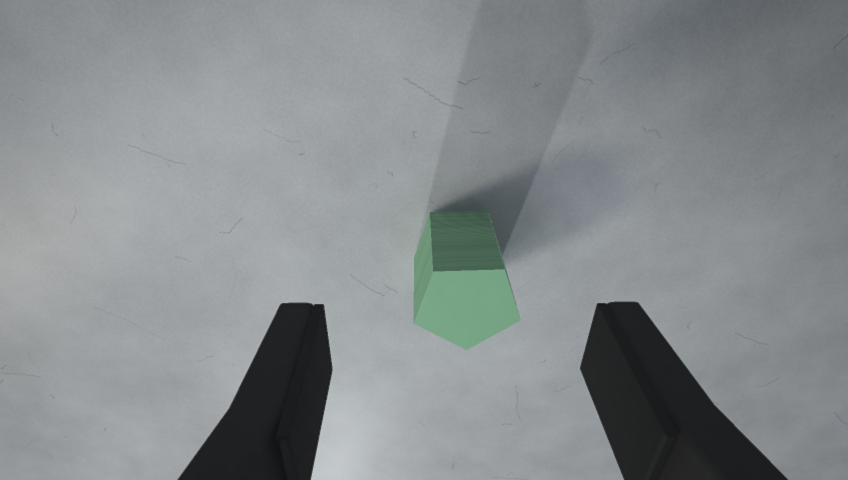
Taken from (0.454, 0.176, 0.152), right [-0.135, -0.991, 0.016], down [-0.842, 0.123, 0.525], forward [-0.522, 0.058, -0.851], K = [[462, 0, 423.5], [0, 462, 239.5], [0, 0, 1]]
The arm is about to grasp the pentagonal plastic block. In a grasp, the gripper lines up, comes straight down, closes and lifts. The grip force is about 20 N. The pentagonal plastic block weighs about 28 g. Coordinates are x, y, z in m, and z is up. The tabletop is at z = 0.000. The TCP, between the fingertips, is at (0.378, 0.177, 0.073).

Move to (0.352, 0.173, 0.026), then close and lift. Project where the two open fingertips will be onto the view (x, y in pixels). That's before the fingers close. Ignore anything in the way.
(380, 295) and (552, 294)

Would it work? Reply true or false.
true
